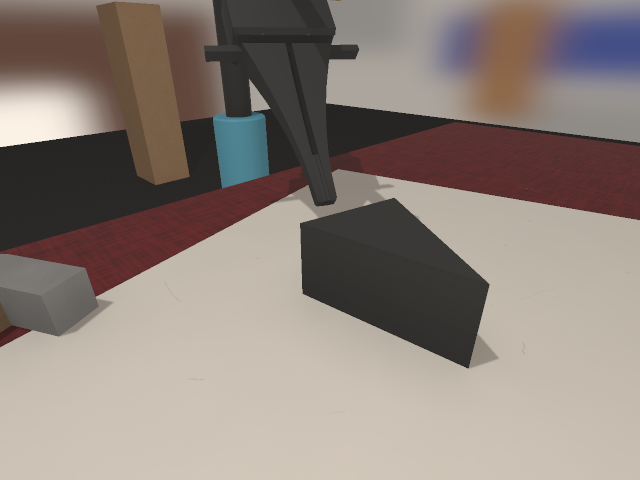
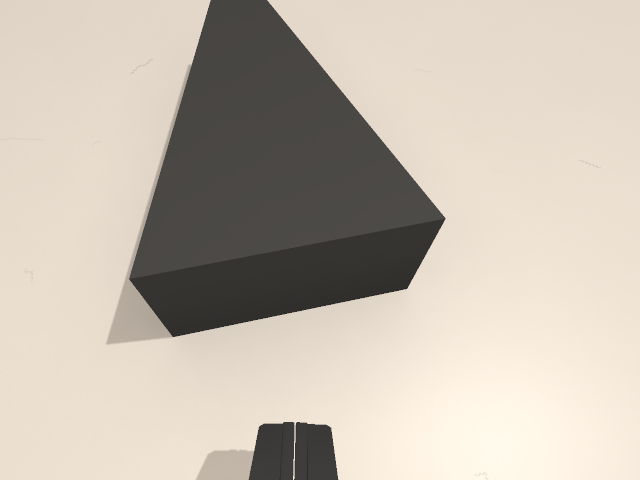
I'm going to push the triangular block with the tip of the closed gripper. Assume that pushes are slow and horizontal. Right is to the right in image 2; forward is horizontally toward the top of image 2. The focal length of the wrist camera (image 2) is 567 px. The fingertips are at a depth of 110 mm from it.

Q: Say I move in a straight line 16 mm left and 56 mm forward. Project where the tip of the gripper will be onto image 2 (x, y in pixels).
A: (229, 184)

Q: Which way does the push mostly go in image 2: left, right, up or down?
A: up

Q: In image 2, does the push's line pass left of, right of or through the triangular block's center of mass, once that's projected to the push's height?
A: Left of it

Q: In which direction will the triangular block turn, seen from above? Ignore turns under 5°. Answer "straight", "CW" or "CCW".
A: CW

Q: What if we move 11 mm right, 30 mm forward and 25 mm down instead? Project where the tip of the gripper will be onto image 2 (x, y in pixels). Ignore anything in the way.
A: (339, 323)

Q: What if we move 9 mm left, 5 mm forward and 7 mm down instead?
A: (251, 416)
